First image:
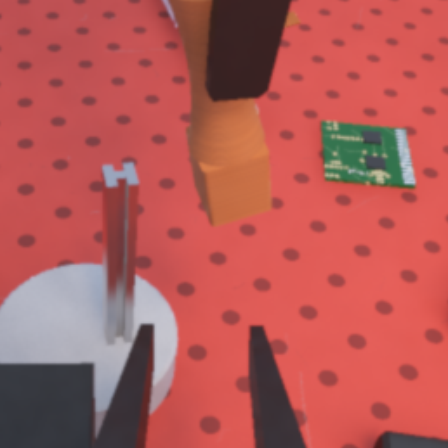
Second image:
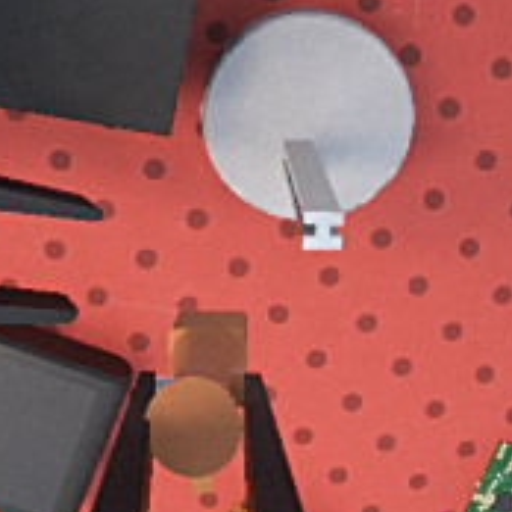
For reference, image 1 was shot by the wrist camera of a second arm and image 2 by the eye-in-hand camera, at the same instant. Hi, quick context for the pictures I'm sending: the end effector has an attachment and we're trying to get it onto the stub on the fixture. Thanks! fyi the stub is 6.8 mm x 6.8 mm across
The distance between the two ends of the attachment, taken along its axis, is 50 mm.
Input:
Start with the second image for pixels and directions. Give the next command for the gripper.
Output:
Swing the attachment's tail end 12° away from the viewer, pivoting on its leading end. Turn it 3° clockwise, as seen from its tail end. Move the attachment 22 mm to the right and 15 mm toward the viewer. Then push it straight on.
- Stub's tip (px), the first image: [120, 174]
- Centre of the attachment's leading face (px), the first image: [232, 196]
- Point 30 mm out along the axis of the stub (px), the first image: [122, 53]
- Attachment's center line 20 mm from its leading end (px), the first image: [224, 122]
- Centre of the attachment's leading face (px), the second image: [212, 344]
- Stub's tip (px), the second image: [323, 230]
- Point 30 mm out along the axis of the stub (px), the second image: [343, 292]
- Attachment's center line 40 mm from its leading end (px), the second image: [198, 407]
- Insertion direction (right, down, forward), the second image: [0.03, -0.37, 0.93]
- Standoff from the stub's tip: 9 mm
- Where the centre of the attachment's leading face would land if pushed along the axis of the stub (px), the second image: [212, 323]
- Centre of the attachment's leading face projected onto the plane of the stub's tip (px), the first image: [227, 229]

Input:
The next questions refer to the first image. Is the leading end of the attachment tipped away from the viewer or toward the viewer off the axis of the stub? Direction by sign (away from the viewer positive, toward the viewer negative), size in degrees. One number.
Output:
7

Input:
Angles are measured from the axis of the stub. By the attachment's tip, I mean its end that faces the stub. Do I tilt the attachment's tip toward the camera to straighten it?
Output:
Yes.
